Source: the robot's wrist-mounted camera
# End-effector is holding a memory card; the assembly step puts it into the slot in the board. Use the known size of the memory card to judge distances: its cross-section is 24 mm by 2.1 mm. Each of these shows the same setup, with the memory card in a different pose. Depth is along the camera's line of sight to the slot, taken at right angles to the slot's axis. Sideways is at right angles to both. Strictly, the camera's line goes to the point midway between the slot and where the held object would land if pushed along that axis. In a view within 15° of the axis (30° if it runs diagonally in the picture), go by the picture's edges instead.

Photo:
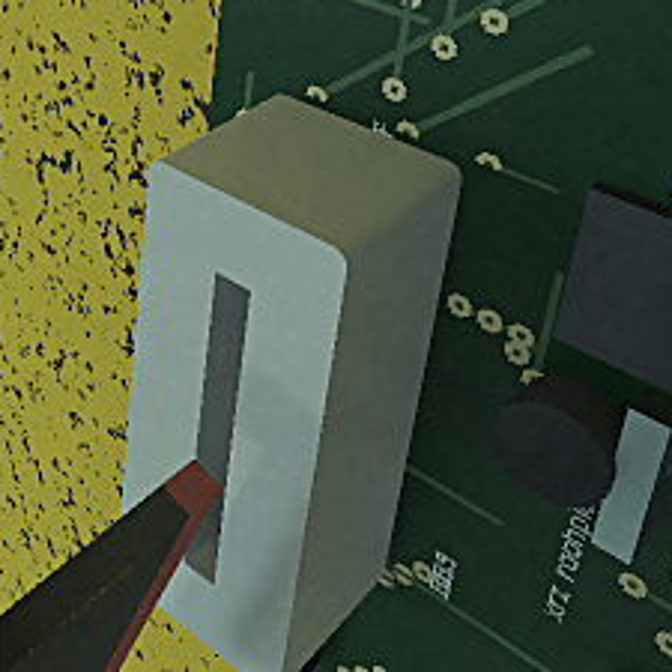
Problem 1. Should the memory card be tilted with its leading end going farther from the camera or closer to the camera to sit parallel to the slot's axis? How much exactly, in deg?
closer, 1°
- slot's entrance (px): (214, 436)
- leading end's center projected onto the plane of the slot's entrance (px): (228, 513)
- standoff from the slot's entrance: 8.5 mm

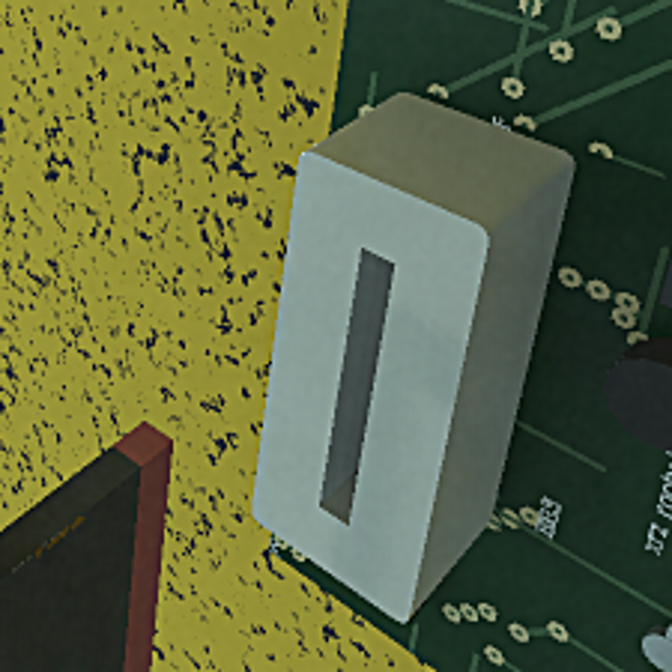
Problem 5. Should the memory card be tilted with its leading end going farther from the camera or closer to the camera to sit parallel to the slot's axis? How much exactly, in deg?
0°
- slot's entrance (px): (354, 392)
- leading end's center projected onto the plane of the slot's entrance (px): (354, 392)
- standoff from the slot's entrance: 24.4 mm
